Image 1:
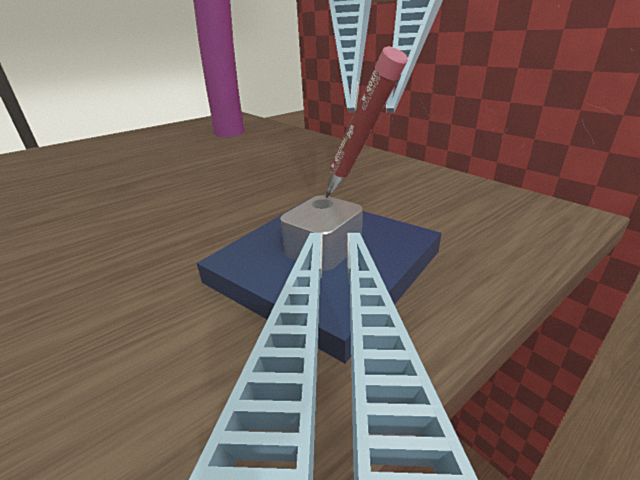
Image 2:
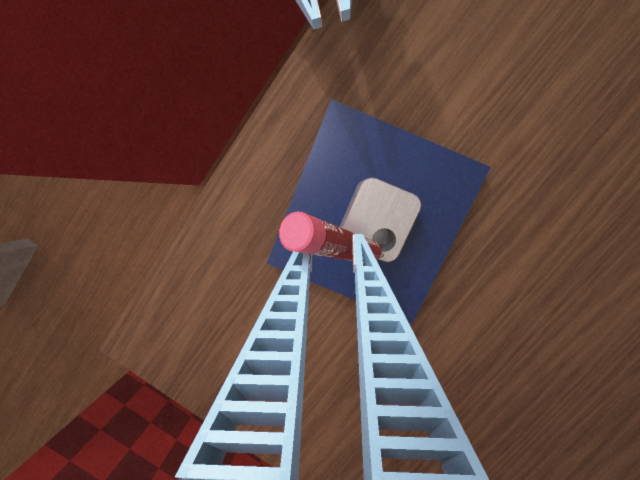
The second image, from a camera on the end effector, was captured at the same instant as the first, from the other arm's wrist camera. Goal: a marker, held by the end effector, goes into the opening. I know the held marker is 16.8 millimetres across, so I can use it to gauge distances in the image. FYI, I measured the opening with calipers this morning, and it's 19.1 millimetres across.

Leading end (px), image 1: x=326, y=197
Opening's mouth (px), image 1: x=322, y=203
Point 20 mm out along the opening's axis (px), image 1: x=321, y=182
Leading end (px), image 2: x=383, y=255
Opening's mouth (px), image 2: x=384, y=240
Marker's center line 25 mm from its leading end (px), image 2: x=373, y=252
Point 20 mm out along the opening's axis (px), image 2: x=388, y=244
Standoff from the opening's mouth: 0.6 mm
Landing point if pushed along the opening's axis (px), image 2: x=382, y=255
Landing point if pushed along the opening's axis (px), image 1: x=326, y=198
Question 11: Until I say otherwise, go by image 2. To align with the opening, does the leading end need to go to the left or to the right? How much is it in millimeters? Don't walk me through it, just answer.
0.4 mm right
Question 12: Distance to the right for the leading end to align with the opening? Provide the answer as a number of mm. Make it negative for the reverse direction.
0.4
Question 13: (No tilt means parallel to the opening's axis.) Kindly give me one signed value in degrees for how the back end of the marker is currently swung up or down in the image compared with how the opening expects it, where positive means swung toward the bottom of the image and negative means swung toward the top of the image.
-14.9°
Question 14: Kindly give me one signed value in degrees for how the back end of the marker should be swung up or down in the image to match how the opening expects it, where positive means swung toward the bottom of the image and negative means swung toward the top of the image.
+14.9°
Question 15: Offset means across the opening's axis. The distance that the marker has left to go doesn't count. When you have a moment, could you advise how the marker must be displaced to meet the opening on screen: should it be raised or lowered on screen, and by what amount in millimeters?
Raised, 12.4 mm
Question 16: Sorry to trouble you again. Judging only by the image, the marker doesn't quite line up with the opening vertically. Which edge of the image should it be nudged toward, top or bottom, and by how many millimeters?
Top, 12.4 mm
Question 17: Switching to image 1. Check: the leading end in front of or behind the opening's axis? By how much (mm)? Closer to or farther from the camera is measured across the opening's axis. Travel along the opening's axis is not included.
11.8 mm behind
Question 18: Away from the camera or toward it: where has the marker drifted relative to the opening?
Away from it
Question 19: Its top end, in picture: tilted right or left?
right
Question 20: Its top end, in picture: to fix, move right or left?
left
